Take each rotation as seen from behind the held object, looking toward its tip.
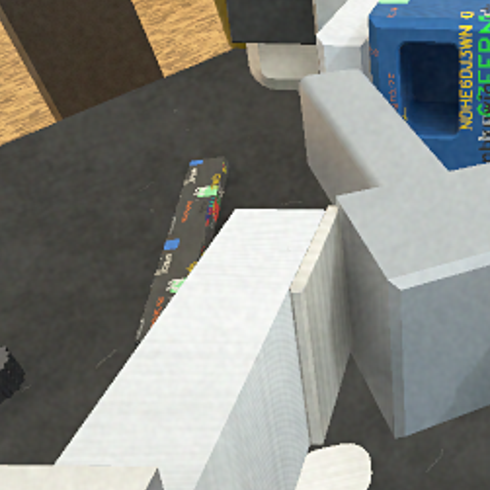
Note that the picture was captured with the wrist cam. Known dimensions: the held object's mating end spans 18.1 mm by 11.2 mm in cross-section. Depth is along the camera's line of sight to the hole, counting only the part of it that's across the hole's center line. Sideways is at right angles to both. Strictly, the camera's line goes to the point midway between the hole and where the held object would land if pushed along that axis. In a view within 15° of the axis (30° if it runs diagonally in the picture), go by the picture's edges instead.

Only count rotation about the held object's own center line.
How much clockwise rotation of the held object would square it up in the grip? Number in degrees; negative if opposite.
-2
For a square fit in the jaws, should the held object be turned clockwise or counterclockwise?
Counterclockwise
